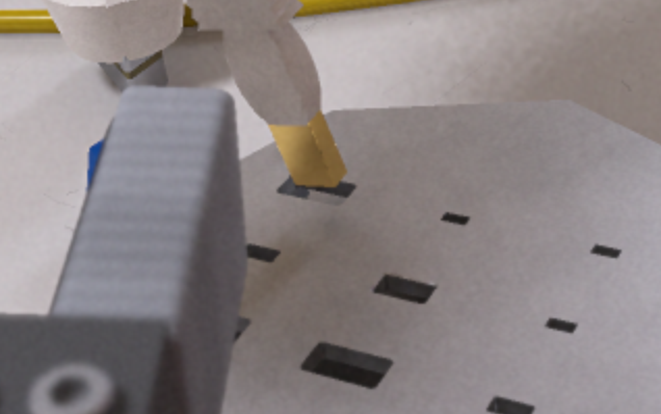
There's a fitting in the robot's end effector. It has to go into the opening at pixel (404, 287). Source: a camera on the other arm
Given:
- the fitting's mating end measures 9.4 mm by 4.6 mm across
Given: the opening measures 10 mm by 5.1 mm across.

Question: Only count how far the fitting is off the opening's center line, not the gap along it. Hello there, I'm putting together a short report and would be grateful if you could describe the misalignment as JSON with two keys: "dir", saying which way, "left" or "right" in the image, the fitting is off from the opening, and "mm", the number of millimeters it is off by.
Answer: {"dir": "left", "mm": 11.4}
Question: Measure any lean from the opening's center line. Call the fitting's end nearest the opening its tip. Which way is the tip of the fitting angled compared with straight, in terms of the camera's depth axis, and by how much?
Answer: Toward the camera, 3°
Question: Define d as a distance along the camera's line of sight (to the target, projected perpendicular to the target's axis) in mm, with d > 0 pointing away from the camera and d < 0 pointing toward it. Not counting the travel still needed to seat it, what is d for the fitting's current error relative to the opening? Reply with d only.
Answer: 26.0
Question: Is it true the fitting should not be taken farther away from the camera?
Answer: Yes
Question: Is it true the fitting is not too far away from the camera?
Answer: No
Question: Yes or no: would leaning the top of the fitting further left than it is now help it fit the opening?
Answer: no
